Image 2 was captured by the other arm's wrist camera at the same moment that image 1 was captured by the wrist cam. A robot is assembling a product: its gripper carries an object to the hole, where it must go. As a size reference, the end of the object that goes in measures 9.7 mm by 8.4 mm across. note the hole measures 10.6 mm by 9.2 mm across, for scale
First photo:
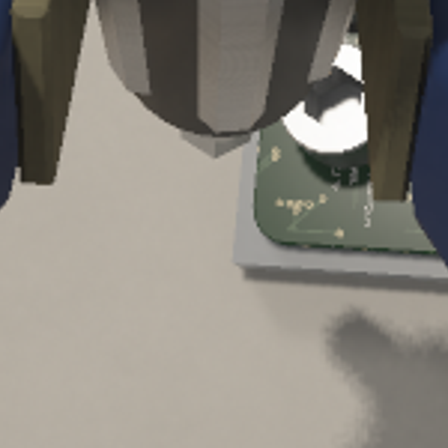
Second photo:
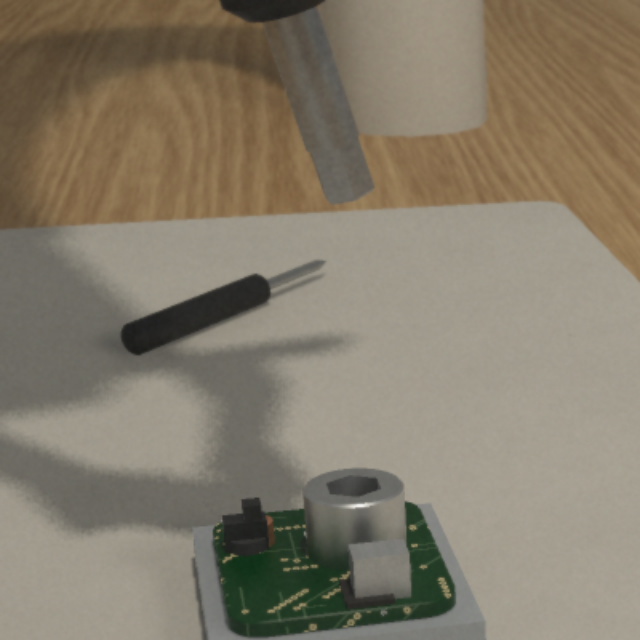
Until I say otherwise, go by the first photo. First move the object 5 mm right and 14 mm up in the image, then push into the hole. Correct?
No. Swing the object's rear end 16 degrees left, pivoting on its tip. Twist it 3 degrees clockwise, as seen from its rear end. Then make that move, and guide it straight in.
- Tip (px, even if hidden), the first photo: [216, 121]
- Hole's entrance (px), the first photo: [332, 97]
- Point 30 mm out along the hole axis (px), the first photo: [293, 48]
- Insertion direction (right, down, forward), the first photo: [0.21, 0.27, 0.94]
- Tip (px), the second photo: [350, 194]
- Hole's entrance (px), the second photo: [353, 486]
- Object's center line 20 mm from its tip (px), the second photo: [313, 86]
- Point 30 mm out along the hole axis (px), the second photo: [344, 326]
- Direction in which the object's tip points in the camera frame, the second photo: [0.23, 0.84, 0.49]
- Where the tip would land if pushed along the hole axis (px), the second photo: [365, 455]
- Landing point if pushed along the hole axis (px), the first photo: [299, 186]
